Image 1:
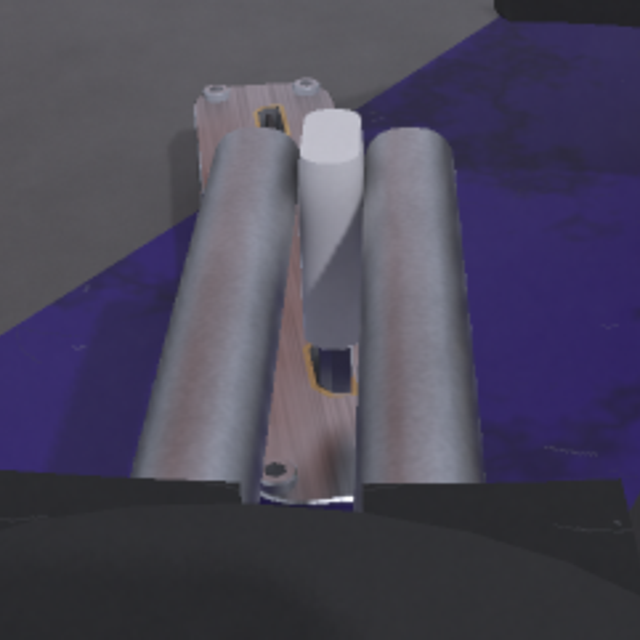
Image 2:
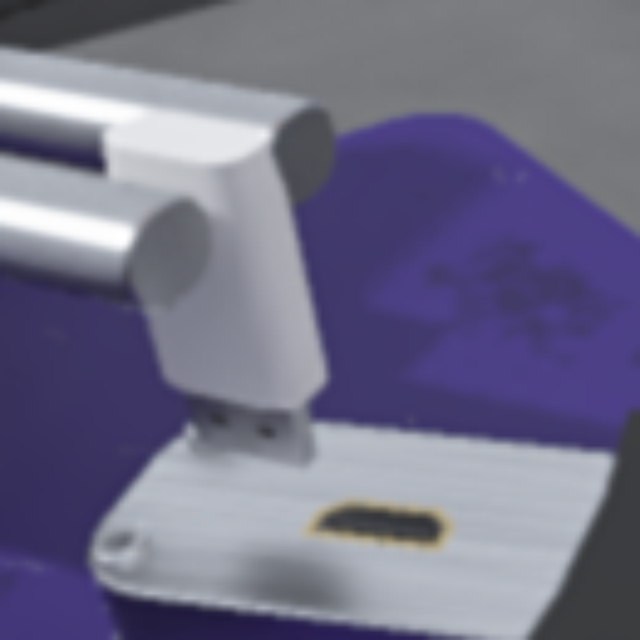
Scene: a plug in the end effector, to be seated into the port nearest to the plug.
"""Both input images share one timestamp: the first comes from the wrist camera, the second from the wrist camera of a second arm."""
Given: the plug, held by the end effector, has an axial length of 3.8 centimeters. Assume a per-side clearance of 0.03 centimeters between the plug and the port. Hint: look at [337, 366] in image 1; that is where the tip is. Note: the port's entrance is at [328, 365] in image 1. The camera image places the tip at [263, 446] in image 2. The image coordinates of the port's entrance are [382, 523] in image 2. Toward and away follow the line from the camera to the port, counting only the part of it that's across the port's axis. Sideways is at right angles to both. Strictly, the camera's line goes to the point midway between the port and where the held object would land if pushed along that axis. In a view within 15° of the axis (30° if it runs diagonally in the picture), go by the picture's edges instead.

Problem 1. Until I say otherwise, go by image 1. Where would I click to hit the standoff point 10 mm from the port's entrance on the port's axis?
[327, 313]
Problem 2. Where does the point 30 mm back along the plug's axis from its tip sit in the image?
[332, 185]
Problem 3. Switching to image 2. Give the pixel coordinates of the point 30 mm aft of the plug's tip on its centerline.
[201, 205]
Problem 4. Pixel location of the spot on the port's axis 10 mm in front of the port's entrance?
[367, 451]
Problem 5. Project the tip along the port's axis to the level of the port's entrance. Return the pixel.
[280, 509]
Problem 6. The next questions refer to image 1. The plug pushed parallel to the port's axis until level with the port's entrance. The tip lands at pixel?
[338, 413]
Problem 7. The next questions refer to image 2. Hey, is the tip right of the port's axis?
no
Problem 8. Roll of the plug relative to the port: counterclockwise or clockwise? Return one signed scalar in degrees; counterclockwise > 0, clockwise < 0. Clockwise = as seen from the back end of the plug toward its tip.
-10
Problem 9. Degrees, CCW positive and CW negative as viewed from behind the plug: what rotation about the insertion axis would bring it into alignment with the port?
10°
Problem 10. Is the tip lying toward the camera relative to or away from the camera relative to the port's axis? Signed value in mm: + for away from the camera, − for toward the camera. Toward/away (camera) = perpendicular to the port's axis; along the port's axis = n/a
6.9
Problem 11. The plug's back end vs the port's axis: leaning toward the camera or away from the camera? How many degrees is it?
0 degrees
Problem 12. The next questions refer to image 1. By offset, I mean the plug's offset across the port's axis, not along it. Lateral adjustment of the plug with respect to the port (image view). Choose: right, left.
Left
